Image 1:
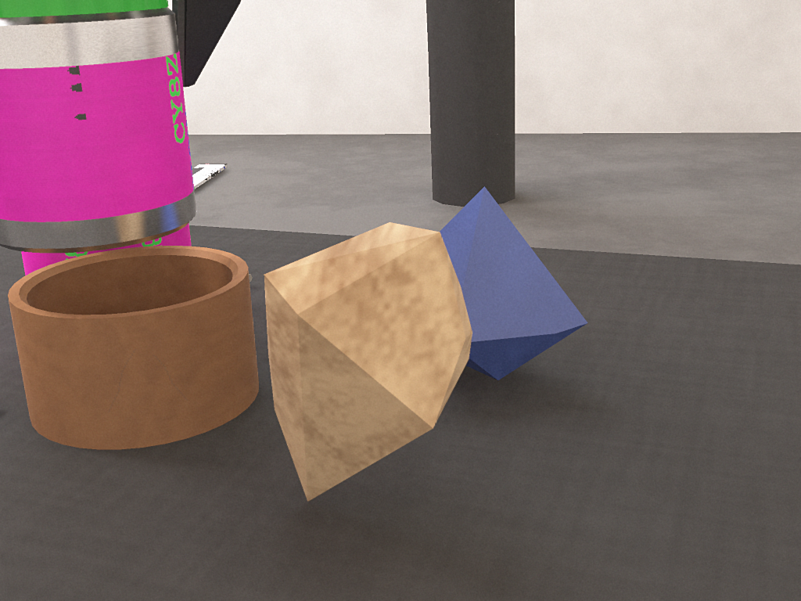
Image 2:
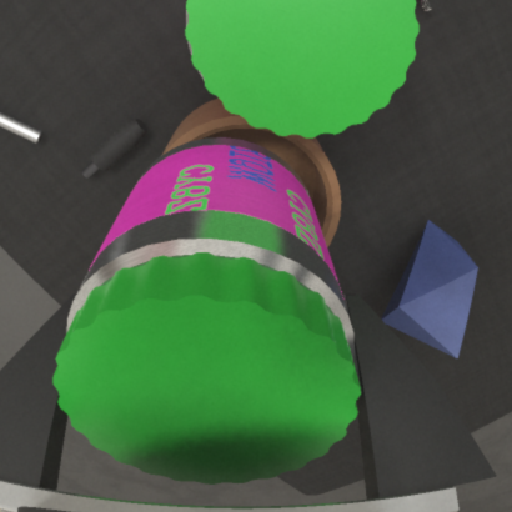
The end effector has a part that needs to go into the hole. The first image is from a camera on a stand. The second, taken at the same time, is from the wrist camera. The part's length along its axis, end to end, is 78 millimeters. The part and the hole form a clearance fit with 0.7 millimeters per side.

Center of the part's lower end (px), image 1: (95, 226)
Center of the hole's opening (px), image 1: (131, 278)
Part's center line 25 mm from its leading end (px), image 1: (83, 148)
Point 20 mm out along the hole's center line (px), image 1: (123, 218)
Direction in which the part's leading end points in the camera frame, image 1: [0.04, 0.94, 0.33]
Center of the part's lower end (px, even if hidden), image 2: (220, 225)
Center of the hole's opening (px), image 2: (244, 211)
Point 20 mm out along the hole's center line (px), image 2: (244, 237)
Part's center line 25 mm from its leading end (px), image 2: (216, 266)
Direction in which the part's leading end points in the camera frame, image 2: [0.00, -0.52, 0.85]
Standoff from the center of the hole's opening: 18.3 mm
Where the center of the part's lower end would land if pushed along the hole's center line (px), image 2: (222, 203)
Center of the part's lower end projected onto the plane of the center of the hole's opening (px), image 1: (103, 280)

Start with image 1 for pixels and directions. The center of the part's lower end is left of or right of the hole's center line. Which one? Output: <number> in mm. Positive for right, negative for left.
-8.9

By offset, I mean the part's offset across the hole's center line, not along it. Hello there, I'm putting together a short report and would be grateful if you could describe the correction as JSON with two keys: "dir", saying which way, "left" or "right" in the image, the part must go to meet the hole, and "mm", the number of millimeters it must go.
{"dir": "right", "mm": 8.9}
